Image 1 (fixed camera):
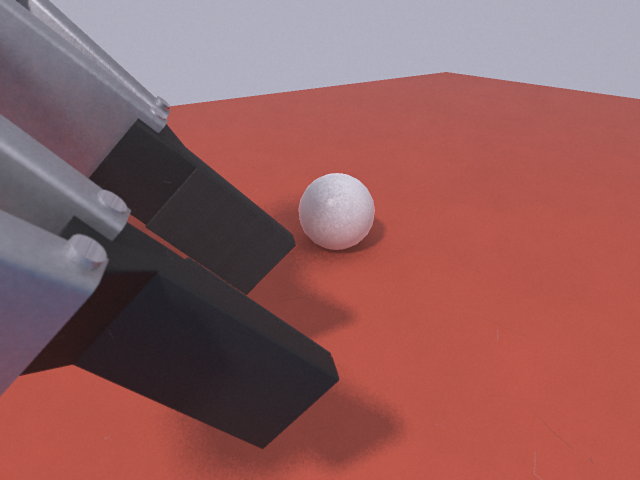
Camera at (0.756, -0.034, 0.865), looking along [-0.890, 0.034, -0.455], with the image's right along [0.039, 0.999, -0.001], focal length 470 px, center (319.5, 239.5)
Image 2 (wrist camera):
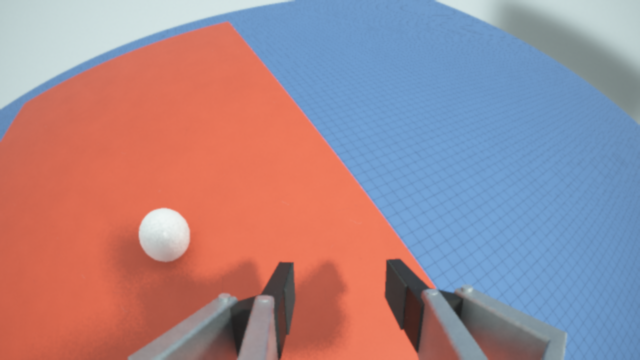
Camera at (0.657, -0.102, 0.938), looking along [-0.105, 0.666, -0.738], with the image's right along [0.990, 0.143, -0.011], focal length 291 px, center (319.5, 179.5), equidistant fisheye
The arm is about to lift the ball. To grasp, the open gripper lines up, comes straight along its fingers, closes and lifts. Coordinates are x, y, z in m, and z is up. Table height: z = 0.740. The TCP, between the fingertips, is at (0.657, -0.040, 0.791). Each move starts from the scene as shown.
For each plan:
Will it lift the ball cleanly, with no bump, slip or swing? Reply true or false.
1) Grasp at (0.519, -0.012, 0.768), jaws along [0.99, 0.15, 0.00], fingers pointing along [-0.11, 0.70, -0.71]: true
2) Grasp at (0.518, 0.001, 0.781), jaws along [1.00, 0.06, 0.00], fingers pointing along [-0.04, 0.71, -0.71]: false
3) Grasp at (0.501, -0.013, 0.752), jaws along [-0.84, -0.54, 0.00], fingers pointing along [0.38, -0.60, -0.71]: false
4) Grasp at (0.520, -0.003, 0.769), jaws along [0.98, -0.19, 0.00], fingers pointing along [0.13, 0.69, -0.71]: true
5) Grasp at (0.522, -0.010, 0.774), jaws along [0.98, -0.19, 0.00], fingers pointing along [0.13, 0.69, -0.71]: true
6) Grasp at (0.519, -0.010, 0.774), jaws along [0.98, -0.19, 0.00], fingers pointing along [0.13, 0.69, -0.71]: true
